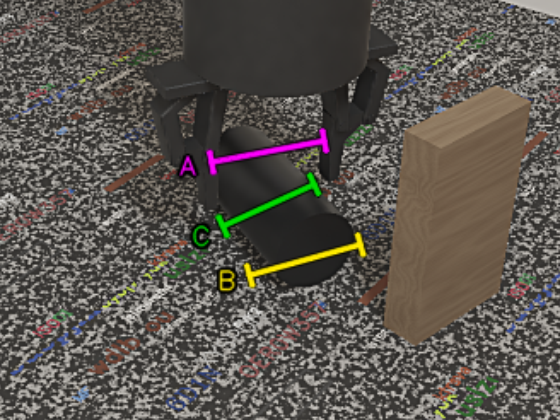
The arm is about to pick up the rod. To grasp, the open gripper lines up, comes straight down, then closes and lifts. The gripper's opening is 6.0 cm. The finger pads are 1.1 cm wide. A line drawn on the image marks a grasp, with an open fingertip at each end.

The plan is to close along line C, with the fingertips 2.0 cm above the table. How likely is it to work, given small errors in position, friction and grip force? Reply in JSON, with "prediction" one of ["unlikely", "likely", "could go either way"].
{"prediction": "likely"}
